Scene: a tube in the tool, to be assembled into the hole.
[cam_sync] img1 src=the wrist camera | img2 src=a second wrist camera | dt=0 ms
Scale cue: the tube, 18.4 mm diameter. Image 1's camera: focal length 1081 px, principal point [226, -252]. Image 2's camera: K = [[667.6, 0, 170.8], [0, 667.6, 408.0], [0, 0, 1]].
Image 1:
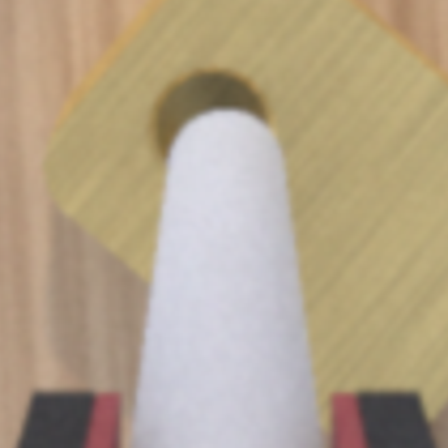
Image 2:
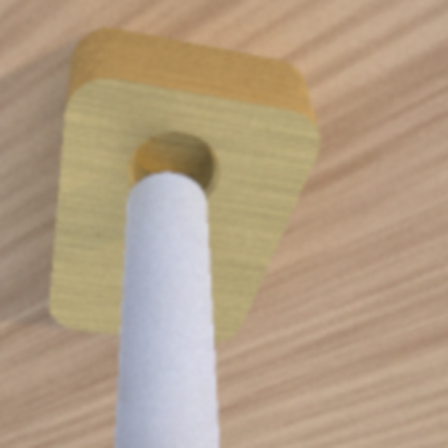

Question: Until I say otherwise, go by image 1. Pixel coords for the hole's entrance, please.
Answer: [212, 132]

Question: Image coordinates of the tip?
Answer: [226, 167]

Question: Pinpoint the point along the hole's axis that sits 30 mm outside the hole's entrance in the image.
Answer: [215, 204]

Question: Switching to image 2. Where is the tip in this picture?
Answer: [166, 207]

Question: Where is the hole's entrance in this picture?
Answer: [173, 174]

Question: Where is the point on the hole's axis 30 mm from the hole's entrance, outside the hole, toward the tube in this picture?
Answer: [178, 265]

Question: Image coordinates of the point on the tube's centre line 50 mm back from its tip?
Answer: [166, 379]

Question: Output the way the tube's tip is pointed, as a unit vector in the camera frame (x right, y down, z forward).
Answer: [0.00, -0.82, 0.57]

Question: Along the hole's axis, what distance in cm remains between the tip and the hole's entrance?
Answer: 0.8 cm

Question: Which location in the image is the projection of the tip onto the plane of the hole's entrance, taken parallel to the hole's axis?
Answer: [165, 186]

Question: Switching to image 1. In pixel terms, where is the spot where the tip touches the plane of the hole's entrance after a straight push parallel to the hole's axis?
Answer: [224, 151]

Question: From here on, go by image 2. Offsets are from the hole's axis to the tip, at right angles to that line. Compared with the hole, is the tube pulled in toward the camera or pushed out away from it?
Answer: Pushed out

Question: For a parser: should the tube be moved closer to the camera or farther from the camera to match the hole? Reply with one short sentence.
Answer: It should be moved closer to the camera.

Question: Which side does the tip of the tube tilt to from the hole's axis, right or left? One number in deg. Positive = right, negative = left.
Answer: 2

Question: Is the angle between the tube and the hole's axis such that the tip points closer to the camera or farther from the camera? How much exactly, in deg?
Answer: Farther, 1°

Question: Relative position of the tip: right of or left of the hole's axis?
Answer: Left

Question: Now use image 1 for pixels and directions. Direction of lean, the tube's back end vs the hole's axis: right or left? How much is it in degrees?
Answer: Left, 2°

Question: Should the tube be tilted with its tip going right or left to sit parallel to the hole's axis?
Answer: Left

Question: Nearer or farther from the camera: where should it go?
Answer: nearer

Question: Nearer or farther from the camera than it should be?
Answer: farther
